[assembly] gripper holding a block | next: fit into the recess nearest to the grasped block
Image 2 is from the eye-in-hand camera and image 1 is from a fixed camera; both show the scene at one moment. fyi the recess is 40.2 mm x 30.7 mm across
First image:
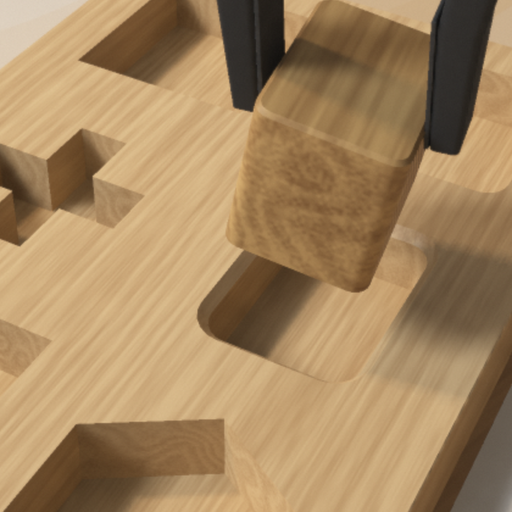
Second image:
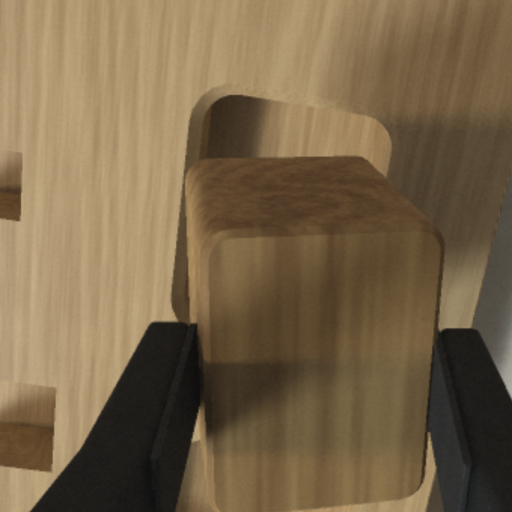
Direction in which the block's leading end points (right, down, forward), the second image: [-0.21, -0.39, 0.90]
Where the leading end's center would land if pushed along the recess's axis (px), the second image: (285, 235)
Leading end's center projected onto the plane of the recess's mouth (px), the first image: (320, 287)
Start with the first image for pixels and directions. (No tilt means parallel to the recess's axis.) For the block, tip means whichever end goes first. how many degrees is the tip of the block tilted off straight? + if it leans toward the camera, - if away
-4°
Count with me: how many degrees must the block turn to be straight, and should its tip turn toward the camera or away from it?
4 degrees, toward the camera.
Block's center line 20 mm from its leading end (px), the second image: (305, 337)
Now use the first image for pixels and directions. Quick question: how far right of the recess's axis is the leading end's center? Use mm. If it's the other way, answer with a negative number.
-0.2
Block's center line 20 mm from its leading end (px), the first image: (348, 123)
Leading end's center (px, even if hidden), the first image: (324, 205)
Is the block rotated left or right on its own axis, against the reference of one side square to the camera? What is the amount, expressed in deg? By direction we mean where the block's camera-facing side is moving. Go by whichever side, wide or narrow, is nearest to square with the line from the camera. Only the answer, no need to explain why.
7 degrees left
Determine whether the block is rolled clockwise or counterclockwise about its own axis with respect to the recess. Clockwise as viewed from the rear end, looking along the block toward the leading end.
Counterclockwise
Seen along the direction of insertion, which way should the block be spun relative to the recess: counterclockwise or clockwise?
It should be spun clockwise.
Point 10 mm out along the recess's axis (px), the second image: (282, 247)
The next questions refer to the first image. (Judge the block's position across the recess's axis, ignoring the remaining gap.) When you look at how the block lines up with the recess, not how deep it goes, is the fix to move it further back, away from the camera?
Yes
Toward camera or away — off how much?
1.3 mm toward the camera.
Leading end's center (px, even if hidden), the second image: (281, 278)
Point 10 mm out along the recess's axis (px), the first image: (323, 242)
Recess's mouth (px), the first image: (321, 282)
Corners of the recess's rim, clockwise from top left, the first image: (297, 197), (436, 244), (349, 382), (196, 323)
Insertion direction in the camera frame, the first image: [-0.05, 0.82, 0.57]
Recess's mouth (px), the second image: (284, 228)
